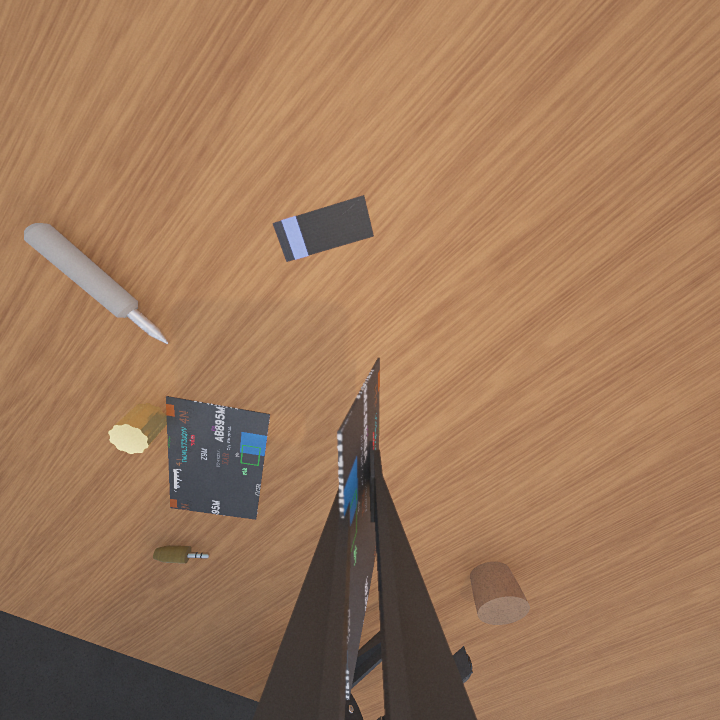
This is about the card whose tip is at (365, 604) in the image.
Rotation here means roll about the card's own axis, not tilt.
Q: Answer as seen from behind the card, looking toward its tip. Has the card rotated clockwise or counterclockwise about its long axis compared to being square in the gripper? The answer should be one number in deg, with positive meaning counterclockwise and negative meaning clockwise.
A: -12

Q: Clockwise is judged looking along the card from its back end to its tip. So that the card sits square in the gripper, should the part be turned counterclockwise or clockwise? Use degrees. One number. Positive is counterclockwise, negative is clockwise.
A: 12

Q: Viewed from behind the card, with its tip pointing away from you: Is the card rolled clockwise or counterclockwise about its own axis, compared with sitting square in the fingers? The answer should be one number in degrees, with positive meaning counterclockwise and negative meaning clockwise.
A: -12

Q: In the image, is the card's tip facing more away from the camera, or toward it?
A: away
